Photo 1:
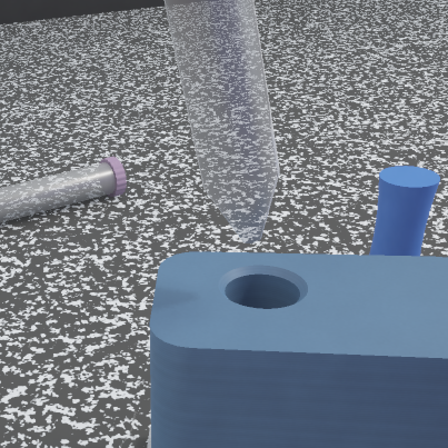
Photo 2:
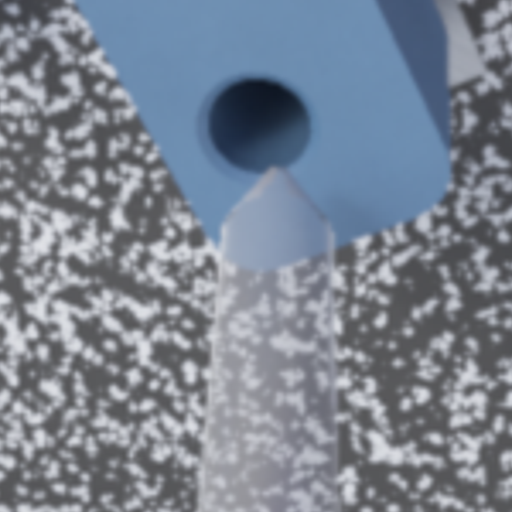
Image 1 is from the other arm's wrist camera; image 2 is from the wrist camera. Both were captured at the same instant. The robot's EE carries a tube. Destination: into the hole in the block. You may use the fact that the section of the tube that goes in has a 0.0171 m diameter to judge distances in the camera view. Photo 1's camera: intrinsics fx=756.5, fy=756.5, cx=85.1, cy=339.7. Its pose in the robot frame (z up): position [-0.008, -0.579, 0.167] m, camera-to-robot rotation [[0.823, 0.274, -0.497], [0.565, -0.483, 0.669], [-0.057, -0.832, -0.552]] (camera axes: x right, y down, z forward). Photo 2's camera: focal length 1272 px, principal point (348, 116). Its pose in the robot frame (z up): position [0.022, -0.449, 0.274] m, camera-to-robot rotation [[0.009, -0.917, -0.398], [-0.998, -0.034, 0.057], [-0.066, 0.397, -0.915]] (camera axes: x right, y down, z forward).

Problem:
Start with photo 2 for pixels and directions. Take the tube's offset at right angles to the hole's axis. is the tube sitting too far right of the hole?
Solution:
yes
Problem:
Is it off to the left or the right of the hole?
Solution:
right
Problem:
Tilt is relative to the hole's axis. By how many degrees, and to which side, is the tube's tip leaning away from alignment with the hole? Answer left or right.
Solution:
8.2 degrees, left
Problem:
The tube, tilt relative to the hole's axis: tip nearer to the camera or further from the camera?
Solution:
Nearer
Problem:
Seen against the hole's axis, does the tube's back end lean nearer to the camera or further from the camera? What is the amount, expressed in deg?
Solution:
9.7° further
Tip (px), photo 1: (252, 239)
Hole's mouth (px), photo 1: (262, 286)
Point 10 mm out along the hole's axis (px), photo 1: (265, 250)
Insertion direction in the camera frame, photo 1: [0.06, 0.83, 0.55]
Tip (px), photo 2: (278, 176)
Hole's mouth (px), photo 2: (258, 130)
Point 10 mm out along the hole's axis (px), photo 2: (250, 154)
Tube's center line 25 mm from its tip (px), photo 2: (275, 279)
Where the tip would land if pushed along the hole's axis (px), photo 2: (288, 139)
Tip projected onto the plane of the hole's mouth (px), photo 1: (248, 294)
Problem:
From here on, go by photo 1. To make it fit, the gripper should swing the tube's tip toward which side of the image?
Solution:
Left
